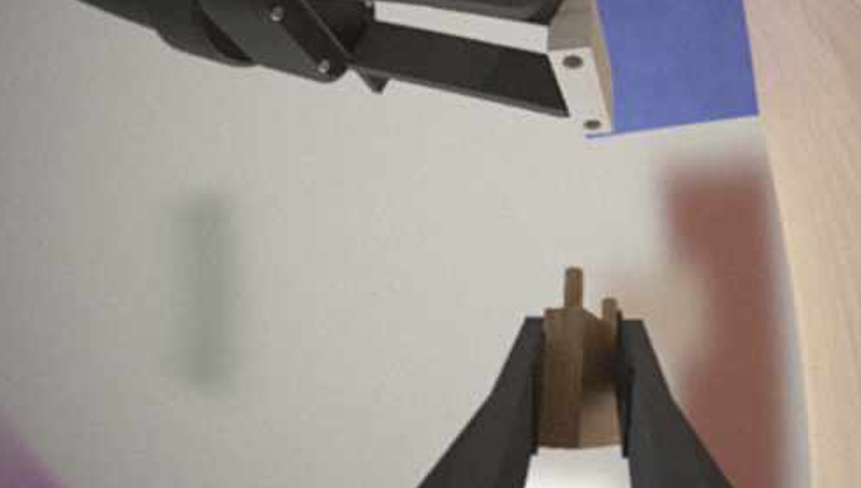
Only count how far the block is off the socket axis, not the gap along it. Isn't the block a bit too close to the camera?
No

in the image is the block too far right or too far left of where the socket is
too far right
